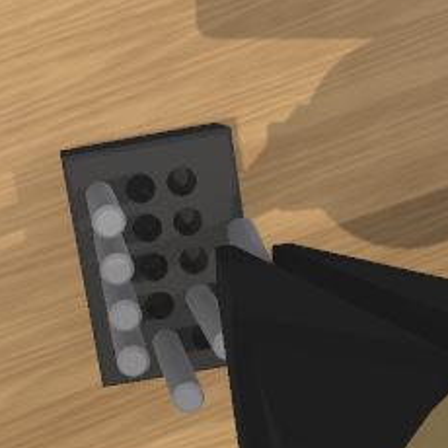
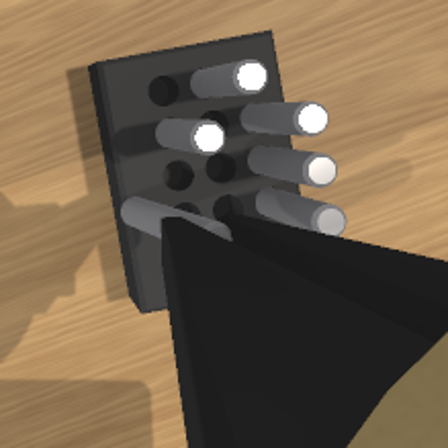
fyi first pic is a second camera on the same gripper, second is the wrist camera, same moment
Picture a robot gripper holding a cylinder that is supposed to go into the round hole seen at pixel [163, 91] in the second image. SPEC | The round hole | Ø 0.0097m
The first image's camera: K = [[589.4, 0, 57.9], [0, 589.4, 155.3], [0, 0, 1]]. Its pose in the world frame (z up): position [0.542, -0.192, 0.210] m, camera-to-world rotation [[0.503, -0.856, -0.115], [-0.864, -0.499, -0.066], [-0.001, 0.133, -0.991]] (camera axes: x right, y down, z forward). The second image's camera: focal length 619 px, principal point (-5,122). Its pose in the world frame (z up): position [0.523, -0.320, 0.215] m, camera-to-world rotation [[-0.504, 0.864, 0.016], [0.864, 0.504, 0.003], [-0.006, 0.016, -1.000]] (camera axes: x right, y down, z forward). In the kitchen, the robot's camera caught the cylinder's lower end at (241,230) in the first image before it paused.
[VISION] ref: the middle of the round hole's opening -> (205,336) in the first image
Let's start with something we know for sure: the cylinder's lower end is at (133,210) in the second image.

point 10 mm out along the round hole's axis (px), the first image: (213,349)
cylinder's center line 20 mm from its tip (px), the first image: (248,248)
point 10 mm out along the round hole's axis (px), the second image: (172,89)
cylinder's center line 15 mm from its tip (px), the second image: (155,218)
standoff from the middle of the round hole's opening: 2 mm
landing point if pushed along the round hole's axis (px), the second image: (131,209)
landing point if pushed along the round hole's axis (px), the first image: (239,228)

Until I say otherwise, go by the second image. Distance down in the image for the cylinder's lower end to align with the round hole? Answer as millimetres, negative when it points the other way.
-37

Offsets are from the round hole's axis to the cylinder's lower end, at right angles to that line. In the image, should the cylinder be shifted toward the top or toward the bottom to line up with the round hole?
Toward the top

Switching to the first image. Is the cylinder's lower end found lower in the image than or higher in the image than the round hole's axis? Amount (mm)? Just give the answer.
higher, 37 mm

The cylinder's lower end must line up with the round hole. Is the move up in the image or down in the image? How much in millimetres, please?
down, 37 mm

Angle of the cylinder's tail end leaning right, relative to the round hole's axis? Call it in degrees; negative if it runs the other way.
-11.9

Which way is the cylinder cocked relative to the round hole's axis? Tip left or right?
right
